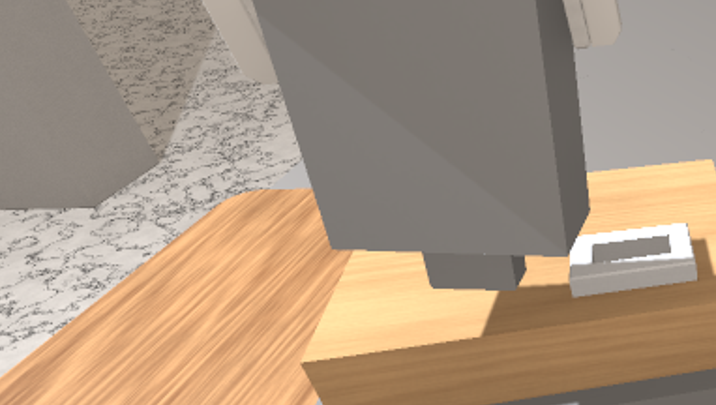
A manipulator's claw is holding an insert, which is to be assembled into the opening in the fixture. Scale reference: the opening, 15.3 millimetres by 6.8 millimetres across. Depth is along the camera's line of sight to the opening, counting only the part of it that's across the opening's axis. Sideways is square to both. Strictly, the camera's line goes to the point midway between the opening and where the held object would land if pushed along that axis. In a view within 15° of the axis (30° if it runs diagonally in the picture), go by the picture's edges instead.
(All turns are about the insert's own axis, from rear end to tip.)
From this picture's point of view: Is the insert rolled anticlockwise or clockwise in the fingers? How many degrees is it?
clockwise, 8°
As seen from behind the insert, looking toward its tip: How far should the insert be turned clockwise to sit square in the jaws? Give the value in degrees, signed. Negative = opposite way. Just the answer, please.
-8
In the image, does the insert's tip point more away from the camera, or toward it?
away
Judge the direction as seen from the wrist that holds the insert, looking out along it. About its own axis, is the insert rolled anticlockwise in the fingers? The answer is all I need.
no
